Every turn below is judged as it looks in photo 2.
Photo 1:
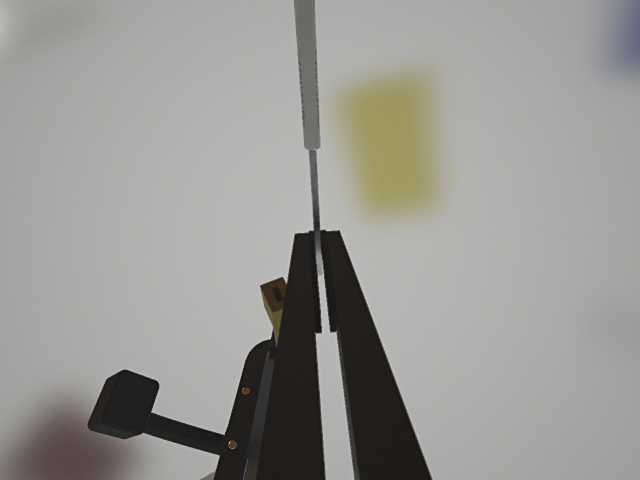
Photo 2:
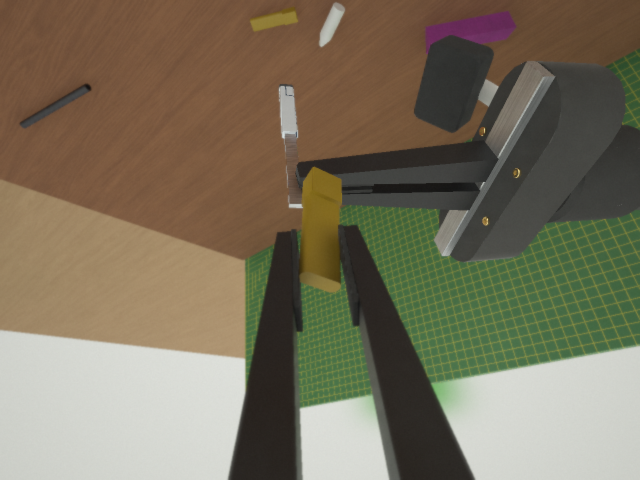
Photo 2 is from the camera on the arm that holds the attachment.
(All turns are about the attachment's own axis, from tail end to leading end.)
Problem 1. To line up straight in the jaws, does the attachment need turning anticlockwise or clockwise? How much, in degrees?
anticlockwise, 32°
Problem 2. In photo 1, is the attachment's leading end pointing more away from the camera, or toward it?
toward
